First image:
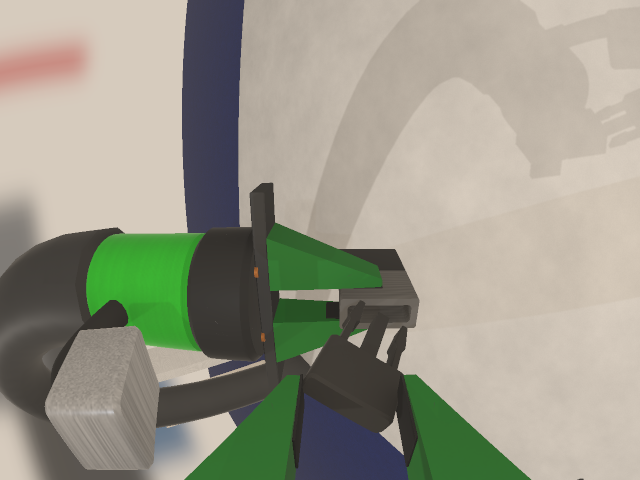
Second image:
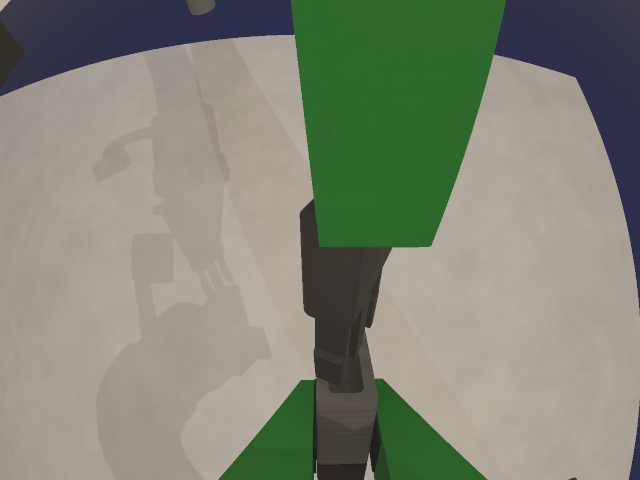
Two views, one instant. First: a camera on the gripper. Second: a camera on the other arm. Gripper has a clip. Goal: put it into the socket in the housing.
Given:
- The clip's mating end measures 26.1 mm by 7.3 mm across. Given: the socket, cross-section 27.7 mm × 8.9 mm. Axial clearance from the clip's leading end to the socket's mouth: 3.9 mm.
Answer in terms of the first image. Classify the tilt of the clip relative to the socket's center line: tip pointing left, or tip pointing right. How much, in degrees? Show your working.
Tip at (380, 320)
50 mm back along its center line: (345, 405)
If it were straight, that would be at (398, 409)
The difference has a component of 51.4 px left
At about 3.36 px/mm, that's 51.4 / 3.36 = 15.3 mm
Its back end leans asin(15.3 / 50) = 18° that way, so its tip points right
Answer: 18 deg right
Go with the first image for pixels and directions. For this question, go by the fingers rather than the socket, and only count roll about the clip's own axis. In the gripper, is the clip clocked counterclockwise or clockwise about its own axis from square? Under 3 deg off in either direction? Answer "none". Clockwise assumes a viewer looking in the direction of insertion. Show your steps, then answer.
Across its tip, its midline runs from (356, 305) to (403, 334)
Square in the fingers, that would run from (353, 315) to (407, 324)
So it's rolled about 26° clockwise
Answer: Clockwise
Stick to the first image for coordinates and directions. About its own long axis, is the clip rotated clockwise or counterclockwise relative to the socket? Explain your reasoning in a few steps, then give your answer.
Across its tip, its midline runs from (356, 305) to (403, 334)
Matched to the socket, that would run from (353, 315) to (407, 324)
So it's rolled about 26° clockwise
Answer: Clockwise
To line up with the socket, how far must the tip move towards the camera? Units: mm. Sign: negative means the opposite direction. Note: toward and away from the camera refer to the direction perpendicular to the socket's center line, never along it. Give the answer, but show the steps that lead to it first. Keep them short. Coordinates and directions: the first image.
The first image: tip at (380, 320), socket at (379, 314)
The second image: tip at (345, 347), socket at (343, 358)
Let g be the gap along the axis, d the offset away from the first image's camera, and s the offset to the right in the first image
s ≈ -0.3 mm
In the first image it looks 2.5 mm out along the axis: 0.55 g + 0.84 d = 2.5
In the second image it looks 2.9 mm out along the axis: 0.77 g + 0.22 d + 0.6 s = 2.9
Solving: g = 3.9 mm, d = 0.4 mm
Answer: 0.4
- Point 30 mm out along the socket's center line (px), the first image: (389, 358)
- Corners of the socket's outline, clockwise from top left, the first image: (347, 305), (411, 305), (409, 322), (347, 323)
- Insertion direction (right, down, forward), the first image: [0.04, -0.34, 0.94]
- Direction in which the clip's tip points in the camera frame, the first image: [0.35, -0.33, 0.88]
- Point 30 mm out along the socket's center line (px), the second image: (347, 259)
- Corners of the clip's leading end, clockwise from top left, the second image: (350, 314), (373, 322), (340, 387), (314, 376)
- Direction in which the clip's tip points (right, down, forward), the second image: [-0.01, 0.79, 0.62]
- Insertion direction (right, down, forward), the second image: [0.00, 0.94, 0.34]
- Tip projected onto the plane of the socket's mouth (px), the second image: (345, 358)
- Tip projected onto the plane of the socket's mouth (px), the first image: (378, 315)
